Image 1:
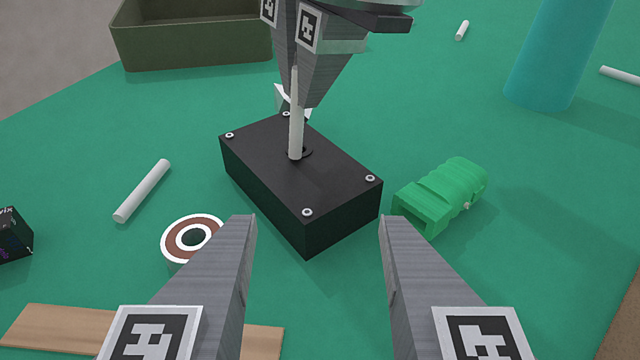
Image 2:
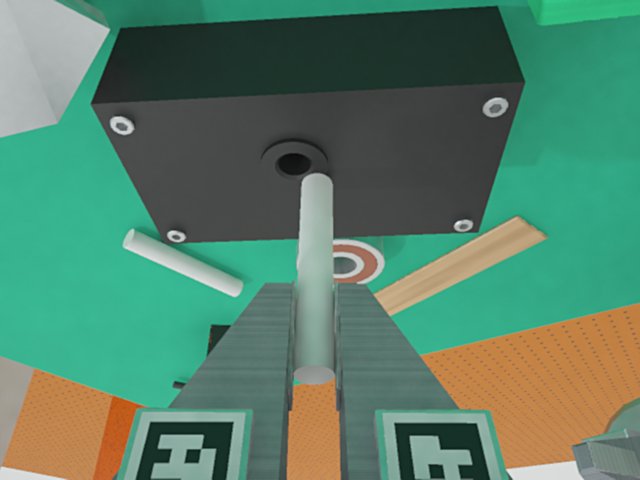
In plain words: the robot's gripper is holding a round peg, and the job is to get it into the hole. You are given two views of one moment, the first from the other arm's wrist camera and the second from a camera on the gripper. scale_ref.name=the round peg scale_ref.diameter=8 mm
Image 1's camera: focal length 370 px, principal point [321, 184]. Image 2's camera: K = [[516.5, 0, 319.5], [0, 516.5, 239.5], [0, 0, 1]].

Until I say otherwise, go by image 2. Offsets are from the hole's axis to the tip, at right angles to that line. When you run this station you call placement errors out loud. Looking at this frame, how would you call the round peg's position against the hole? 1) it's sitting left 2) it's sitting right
2
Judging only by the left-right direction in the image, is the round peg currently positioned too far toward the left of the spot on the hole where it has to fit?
No
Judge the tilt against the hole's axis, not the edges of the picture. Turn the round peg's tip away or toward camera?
toward
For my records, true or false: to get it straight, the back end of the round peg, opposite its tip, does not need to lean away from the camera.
False
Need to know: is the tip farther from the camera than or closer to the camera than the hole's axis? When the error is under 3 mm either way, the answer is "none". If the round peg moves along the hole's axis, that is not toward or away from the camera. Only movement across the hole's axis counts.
farther
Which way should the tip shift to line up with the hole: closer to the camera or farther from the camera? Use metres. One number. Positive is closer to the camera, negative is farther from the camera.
0.0060
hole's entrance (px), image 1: [298, 148]
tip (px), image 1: [295, 155]
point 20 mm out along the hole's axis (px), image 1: [297, 120]
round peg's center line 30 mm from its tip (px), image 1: [297, 110]
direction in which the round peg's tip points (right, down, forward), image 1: [-0.09, 0.78, 0.62]
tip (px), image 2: [317, 185]
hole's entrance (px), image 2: [294, 166]
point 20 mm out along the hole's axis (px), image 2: [291, 230]
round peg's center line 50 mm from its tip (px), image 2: [314, 357]
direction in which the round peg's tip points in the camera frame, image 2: [0.01, -0.75, 0.66]
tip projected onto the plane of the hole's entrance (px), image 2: [317, 183]
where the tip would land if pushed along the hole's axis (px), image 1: [295, 156]
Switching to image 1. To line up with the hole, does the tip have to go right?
yes
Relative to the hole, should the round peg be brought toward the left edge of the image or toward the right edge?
It should be brought toward the right edge.
